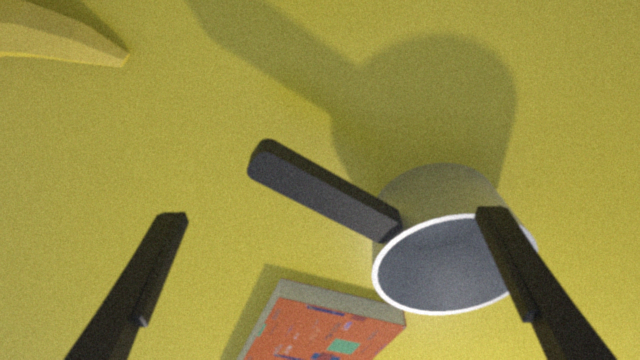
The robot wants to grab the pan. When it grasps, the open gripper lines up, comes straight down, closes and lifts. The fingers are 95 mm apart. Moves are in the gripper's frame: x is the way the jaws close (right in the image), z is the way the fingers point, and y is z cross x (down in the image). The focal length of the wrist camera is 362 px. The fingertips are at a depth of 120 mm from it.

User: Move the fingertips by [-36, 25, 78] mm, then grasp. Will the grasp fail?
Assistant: Yes

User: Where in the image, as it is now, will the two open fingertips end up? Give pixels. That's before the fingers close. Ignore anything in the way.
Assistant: [175, 149] and [349, 145]

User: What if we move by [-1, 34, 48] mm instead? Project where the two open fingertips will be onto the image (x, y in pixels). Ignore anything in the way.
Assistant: [231, 196] and [423, 192]

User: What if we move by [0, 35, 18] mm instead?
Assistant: [220, 244] and [442, 240]

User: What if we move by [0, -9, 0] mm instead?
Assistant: [180, 197] and [481, 190]

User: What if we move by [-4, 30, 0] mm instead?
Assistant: [197, 272] and [445, 268]
